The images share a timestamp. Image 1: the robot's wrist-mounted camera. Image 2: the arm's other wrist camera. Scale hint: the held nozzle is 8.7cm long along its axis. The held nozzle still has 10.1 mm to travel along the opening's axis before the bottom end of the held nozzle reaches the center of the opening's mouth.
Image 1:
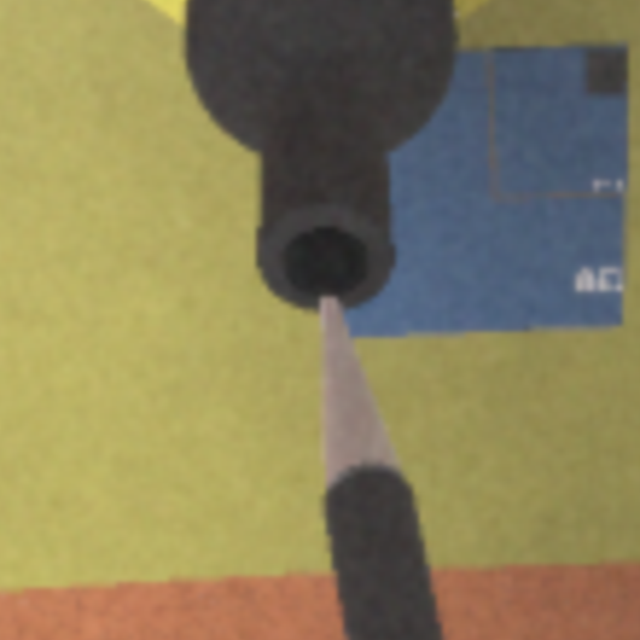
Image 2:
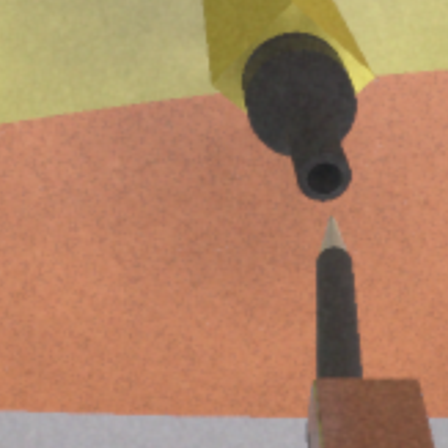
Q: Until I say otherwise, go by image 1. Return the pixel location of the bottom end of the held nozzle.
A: x=328, y=300
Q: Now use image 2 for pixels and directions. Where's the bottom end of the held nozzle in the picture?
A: x=331, y=218
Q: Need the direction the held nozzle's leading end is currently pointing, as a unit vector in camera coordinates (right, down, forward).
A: [0.09, -0.48, 0.88]
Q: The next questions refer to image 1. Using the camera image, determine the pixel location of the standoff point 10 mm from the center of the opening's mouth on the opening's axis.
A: x=327, y=335
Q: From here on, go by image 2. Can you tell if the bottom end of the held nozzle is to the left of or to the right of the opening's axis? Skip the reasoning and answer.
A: Left
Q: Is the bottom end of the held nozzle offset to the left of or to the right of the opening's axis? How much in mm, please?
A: 1.0 mm left
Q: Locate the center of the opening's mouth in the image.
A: x=324, y=178
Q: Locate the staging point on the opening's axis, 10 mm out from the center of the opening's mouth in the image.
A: x=332, y=202
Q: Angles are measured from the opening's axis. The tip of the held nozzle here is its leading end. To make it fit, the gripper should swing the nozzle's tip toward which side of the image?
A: Left
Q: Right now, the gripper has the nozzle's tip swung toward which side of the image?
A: Right
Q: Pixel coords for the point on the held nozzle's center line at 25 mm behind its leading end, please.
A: x=334, y=275
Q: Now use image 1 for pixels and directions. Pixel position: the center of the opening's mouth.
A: x=325, y=262
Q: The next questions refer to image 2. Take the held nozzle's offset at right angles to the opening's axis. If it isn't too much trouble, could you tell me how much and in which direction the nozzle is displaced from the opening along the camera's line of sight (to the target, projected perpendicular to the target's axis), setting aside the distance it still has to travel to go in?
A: 3.5 mm away from the camera
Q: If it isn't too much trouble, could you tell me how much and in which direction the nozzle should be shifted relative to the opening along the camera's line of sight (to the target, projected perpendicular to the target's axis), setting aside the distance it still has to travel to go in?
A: 3.5 mm toward the camera
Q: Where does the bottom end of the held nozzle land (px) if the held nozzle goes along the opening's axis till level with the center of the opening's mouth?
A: x=324, y=193
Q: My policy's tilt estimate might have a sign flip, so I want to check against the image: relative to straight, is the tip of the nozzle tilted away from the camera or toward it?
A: The tip is tilted away from the camera.
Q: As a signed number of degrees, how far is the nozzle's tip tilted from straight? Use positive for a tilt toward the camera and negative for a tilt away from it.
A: -10°
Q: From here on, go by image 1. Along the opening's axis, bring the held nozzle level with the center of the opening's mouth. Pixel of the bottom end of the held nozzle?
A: x=326, y=227
